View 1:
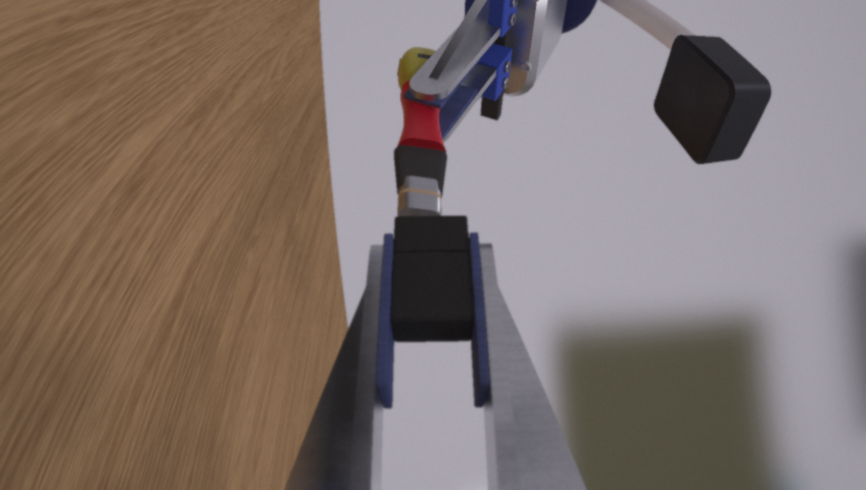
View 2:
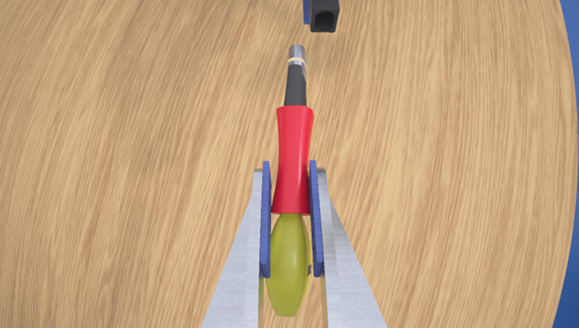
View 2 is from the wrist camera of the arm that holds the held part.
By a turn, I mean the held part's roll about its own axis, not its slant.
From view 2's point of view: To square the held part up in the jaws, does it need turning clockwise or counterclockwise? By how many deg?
Clockwise, 11°

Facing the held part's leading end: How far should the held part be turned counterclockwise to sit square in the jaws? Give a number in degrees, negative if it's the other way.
11

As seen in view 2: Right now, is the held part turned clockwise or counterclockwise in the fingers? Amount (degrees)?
Counterclockwise, 11°

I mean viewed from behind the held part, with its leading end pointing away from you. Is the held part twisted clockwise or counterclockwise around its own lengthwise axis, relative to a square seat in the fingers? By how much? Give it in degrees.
Counterclockwise, 11°
